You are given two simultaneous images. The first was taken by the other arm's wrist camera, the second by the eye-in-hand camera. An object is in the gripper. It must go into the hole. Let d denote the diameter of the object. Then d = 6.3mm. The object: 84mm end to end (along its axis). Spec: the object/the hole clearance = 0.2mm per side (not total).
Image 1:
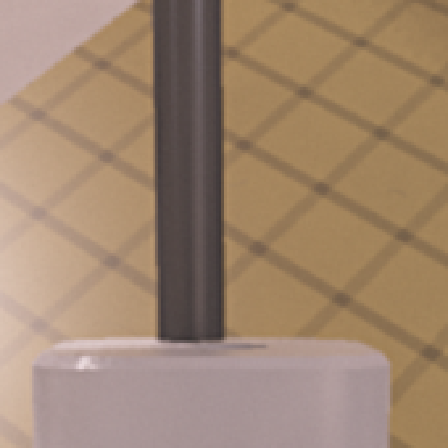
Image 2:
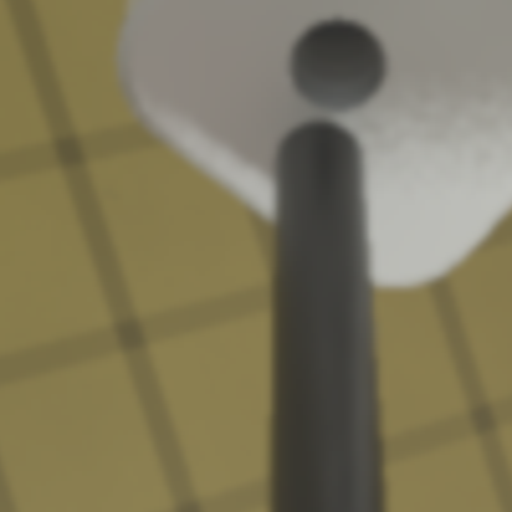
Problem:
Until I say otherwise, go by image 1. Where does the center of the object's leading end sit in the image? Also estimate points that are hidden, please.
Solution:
[191, 340]
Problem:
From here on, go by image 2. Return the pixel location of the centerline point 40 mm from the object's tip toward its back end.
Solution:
[326, 452]
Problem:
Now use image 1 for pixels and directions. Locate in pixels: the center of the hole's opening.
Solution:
[230, 346]
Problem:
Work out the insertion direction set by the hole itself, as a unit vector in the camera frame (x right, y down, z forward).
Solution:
[0.00, 0.99, 0.15]
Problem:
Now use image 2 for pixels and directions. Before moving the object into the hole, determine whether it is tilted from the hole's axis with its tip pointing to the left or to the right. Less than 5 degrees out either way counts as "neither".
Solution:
neither
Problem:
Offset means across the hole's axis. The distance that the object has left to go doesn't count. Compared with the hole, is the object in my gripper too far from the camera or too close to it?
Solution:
It's too far from the camera.
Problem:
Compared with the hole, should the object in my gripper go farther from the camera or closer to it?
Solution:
It should go closer to the camera.
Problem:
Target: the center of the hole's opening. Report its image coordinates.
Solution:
[337, 65]
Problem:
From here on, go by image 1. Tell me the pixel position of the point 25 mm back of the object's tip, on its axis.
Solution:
[187, 60]
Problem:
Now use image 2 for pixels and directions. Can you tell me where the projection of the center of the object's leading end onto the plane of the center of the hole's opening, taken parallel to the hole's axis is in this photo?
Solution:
[319, 161]
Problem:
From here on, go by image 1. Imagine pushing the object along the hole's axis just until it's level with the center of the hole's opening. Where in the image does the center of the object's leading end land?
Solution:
[191, 342]
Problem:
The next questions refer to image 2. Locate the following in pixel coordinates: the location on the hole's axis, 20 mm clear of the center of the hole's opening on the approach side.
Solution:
[341, 182]
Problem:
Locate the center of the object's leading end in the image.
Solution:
[319, 162]
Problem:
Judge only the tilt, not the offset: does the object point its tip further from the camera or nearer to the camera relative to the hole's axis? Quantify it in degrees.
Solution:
nearer, 0.6 degrees
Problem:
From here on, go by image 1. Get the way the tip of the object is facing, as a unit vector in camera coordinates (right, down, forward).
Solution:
[0.01, 0.99, 0.14]
